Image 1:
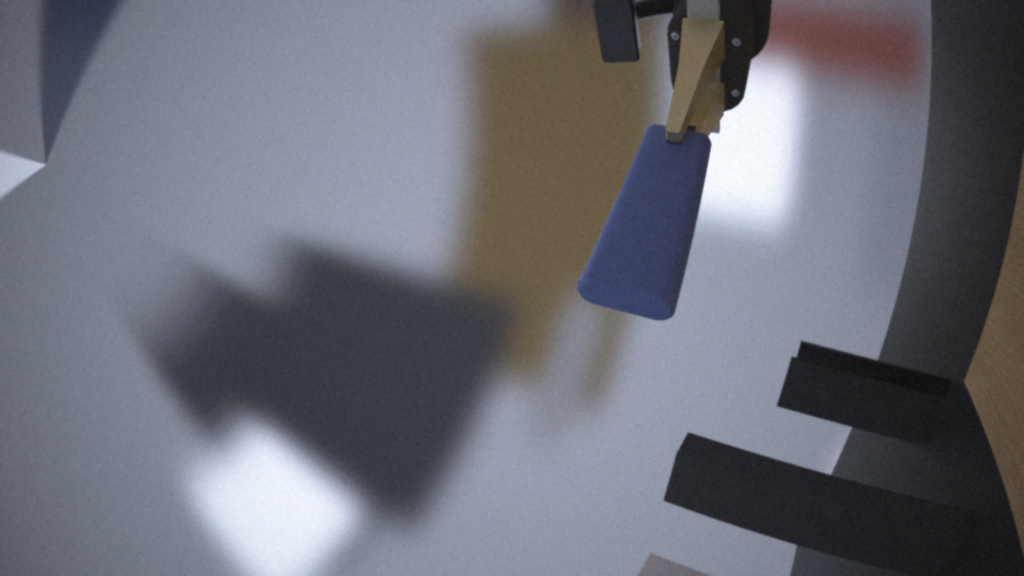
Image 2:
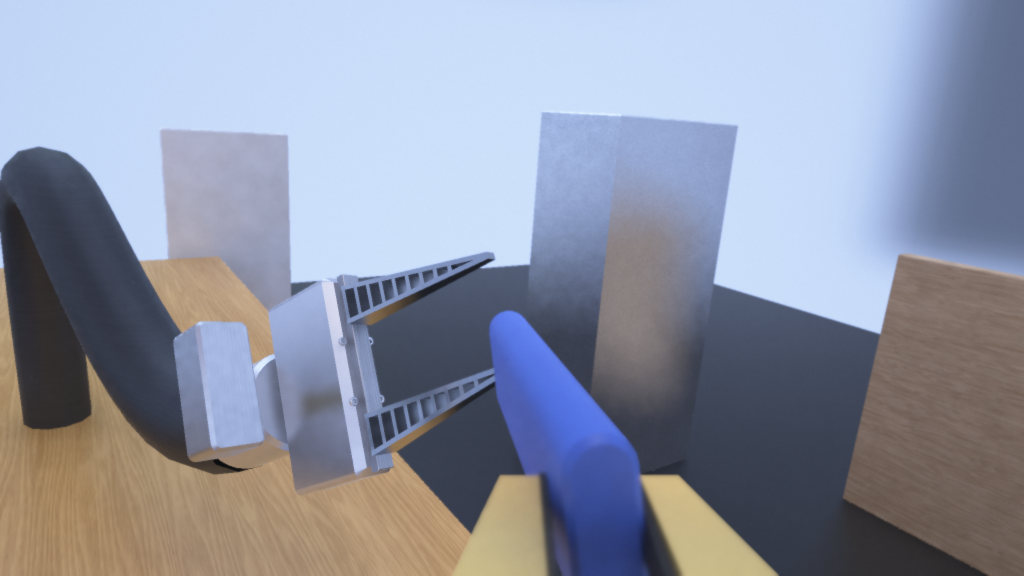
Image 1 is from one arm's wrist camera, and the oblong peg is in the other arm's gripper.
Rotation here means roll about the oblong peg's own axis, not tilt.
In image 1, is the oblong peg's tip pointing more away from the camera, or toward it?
toward

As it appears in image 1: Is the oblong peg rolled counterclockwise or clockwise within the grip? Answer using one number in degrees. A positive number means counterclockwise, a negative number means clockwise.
-6
